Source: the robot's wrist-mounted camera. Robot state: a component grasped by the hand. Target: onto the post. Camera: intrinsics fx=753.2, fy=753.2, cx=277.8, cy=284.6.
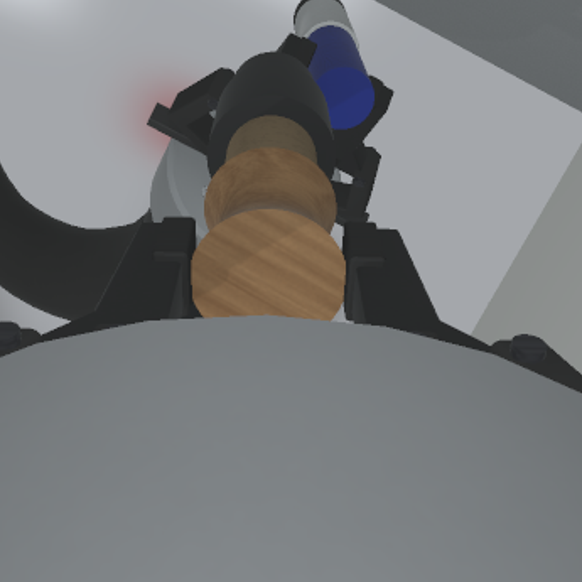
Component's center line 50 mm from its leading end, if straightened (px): (275, 160)
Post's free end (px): (342, 98)
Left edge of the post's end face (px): (311, 104)
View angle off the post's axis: 19 degrees
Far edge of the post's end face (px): (346, 128)
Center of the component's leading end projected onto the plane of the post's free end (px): (273, 94)
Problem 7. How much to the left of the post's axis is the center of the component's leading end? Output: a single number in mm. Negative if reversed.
21
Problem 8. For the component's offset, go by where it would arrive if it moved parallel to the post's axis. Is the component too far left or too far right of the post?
left
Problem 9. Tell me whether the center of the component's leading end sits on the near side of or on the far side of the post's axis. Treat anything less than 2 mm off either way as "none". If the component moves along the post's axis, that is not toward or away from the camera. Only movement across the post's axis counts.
Near side
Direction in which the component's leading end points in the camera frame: [0.00, -0.50, 0.87]
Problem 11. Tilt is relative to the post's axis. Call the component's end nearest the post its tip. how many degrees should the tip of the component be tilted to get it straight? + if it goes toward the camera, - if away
+2°
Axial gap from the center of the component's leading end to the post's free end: 1 mm
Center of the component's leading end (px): (273, 95)
